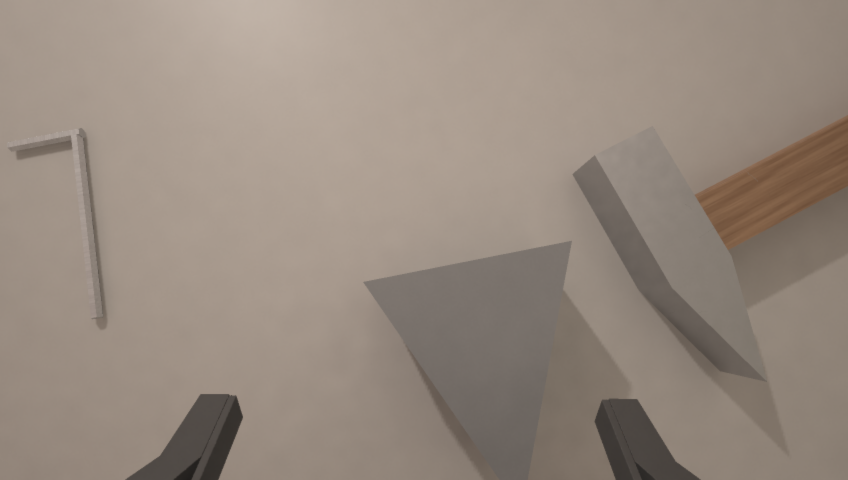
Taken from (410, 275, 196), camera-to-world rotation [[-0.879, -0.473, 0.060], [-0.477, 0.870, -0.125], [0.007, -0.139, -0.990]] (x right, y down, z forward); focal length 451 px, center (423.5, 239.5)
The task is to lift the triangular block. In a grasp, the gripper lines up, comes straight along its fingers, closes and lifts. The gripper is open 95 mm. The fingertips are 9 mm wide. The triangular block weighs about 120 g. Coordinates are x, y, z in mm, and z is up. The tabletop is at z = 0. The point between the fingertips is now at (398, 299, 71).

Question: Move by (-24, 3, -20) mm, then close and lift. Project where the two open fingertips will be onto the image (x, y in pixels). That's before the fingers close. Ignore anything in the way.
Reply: (329, 438) and (639, 441)

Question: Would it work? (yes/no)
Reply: no
